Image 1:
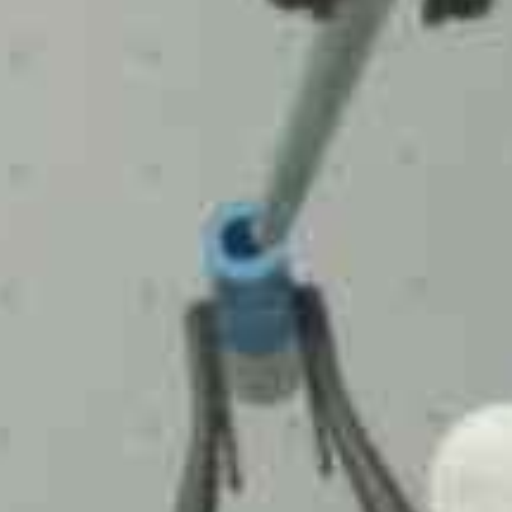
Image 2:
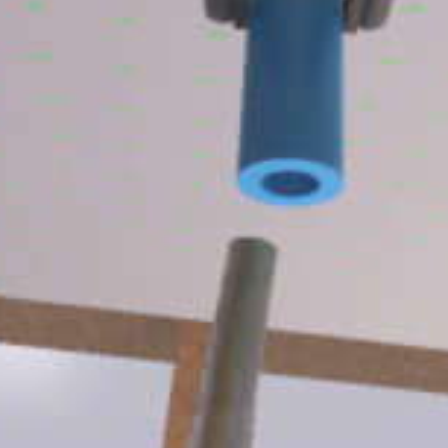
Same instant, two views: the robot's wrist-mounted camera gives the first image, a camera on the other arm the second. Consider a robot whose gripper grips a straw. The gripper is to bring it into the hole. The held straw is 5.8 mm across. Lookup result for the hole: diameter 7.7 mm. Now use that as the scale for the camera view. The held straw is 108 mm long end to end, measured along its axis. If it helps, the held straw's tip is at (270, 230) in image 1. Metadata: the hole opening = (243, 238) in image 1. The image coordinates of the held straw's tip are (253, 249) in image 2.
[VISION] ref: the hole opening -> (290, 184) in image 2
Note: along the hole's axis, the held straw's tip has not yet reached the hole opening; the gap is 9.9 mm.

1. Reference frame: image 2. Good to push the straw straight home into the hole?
Not yet. Tilt the straw's tail end 6 deg right and 7 deg away from the camera, pivoting on its tip. Move the straw 4.1 mm right and 2.8 mm away from the camera. Then slide it straight in.
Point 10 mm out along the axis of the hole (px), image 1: (240, 216)
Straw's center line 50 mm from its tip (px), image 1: (311, 124)
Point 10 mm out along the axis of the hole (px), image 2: (287, 259)
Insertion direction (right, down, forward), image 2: [0.03, -0.87, 0.49]
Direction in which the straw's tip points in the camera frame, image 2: [0.13, -0.80, 0.59]
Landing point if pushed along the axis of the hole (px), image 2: (257, 172)
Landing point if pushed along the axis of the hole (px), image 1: (272, 251)
